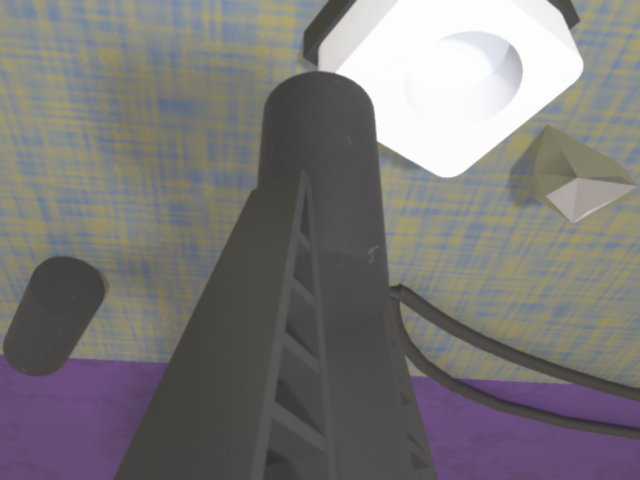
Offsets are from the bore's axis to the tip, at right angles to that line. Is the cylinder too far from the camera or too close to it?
Too far from the camera, by 3 mm.
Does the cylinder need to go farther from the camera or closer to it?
Closer to the camera, by 3 mm.
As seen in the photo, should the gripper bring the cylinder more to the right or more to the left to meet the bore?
It should bring it more to the right.
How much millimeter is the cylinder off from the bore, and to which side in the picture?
31 mm to the left
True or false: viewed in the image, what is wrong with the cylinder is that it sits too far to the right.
False
